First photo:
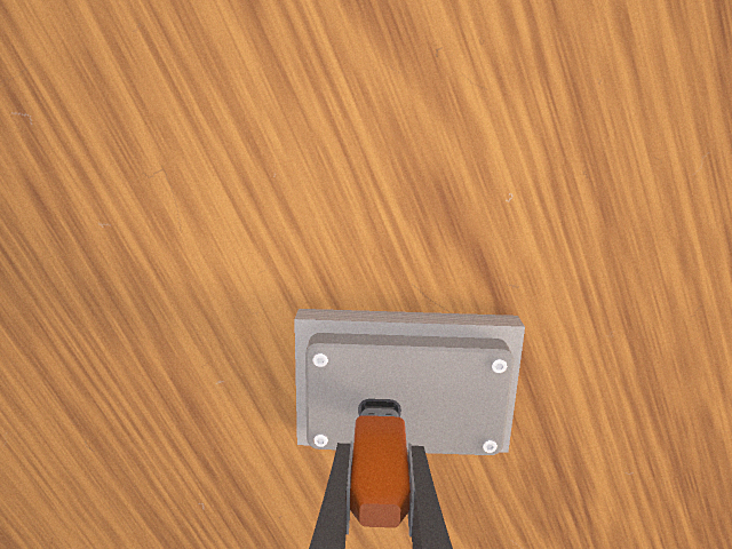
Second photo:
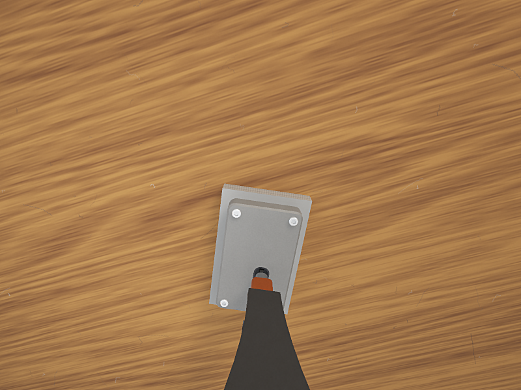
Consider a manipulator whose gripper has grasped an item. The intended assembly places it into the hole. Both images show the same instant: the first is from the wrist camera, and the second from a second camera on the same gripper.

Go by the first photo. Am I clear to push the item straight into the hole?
Yes. It's lined up and straight, so push it straight in.
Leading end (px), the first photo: [379, 417]
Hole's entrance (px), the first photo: [379, 410]
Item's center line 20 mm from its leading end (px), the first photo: [379, 453]
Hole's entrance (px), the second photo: [260, 278]
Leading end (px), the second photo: [260, 281]
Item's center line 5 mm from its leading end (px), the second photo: [260, 286]
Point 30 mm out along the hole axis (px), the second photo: [260, 310]
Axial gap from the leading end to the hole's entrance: 4 mm
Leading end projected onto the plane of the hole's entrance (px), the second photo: [260, 278]
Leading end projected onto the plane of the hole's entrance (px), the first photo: [379, 410]
